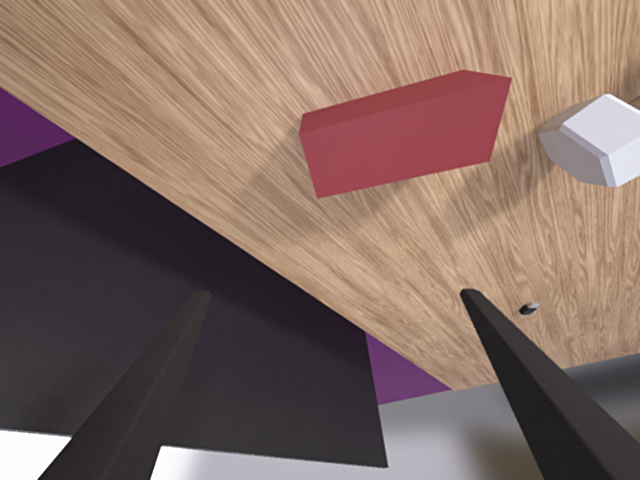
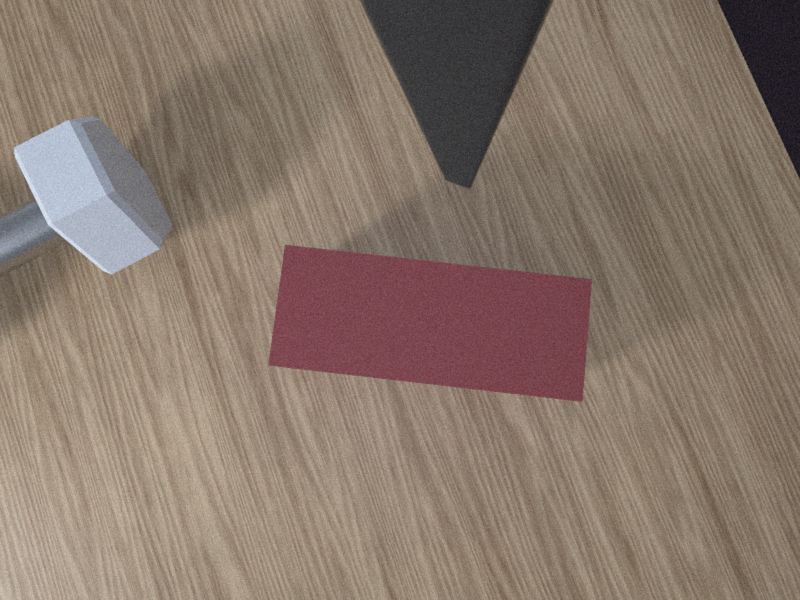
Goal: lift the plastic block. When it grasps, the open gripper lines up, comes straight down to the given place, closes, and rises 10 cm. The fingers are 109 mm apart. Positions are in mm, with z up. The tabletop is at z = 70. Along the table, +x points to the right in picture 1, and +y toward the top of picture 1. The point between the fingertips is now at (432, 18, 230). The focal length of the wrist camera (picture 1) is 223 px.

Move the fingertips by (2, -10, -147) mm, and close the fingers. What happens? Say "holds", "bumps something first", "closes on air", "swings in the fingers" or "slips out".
slips out
